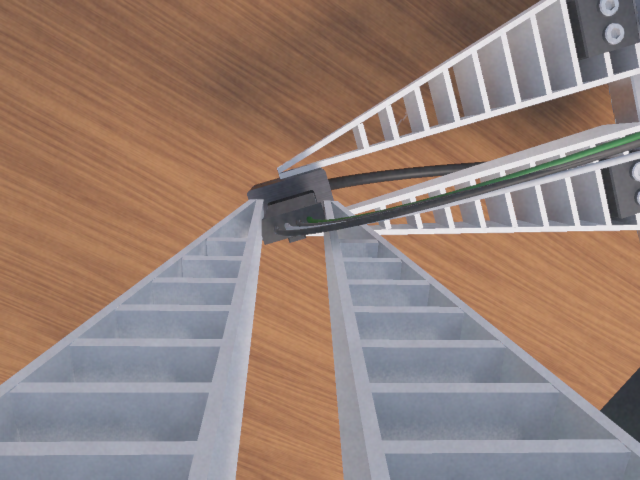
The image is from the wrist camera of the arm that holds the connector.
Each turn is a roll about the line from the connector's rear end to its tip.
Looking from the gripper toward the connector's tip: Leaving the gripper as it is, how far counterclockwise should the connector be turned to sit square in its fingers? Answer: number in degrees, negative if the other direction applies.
-17
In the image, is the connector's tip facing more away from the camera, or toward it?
Away
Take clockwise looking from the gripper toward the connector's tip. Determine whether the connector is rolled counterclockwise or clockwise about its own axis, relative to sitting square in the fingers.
Counterclockwise
